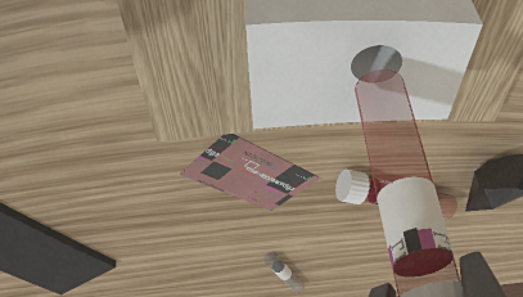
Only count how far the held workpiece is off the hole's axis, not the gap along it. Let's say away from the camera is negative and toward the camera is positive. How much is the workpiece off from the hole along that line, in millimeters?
-2.3 mm
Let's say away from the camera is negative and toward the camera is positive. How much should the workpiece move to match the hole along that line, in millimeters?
+2.3 mm
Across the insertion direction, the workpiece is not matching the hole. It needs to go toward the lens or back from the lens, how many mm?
Toward the lens, 2.3 mm.
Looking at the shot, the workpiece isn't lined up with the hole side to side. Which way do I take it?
Right
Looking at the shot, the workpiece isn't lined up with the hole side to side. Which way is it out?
Left
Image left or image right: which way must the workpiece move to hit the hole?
Image right
